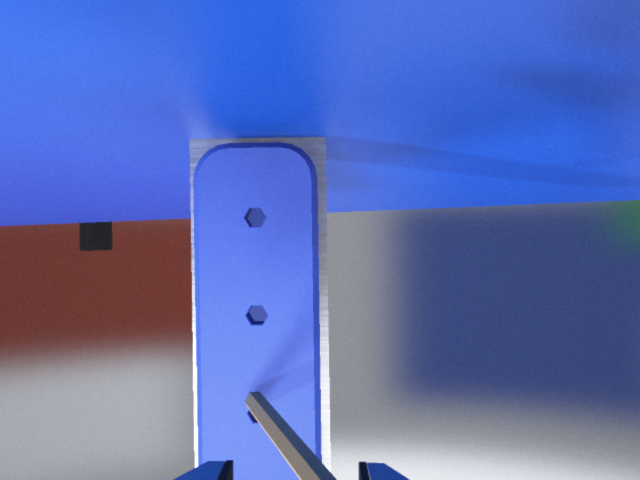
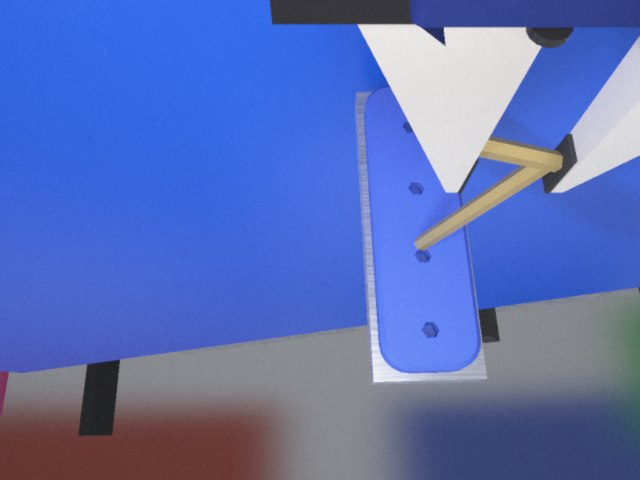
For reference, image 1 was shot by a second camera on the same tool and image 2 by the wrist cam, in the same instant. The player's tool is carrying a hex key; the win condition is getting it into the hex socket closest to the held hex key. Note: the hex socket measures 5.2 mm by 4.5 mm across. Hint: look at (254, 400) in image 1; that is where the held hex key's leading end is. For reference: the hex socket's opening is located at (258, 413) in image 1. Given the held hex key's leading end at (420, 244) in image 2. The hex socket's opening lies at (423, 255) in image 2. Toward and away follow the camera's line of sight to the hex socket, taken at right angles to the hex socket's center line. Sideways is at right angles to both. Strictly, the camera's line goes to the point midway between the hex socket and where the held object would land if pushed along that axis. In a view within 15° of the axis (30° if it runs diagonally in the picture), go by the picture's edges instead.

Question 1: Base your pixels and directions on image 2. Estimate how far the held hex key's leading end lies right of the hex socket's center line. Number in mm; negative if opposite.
-3
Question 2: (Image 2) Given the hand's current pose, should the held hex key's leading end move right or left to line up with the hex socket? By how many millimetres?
right, 3 mm
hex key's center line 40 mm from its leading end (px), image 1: (308, 468)
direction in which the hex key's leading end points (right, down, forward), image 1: [-0.34, 0.00, 0.94]
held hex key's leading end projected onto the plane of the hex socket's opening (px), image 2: (419, 245)
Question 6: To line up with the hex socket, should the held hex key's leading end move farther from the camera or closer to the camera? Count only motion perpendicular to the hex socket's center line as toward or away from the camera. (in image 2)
closer
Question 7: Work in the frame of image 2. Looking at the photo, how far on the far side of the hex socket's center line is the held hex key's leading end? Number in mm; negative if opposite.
2
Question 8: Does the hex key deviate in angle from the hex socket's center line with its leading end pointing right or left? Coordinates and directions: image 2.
left
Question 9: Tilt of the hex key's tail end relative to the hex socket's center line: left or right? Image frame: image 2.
right
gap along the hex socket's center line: 1 mm
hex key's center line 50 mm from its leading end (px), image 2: (530, 171)
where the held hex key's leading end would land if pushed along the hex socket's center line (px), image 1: (254, 399)
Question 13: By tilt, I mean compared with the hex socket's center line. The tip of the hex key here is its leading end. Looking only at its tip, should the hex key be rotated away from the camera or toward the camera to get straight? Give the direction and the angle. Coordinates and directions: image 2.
Away from the camera, 11°
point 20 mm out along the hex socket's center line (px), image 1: (246, 446)
